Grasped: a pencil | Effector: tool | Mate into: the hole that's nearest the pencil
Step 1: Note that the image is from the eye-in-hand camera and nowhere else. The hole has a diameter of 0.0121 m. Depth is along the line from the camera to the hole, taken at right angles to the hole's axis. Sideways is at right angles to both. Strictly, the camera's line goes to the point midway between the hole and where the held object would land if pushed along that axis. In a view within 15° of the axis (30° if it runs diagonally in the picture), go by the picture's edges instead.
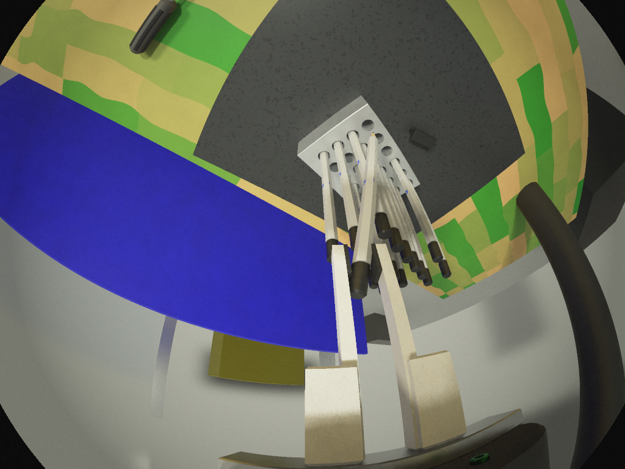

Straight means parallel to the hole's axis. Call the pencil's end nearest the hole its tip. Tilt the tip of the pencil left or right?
Left
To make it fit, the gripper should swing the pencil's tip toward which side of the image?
Left
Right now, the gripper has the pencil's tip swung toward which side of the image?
Right
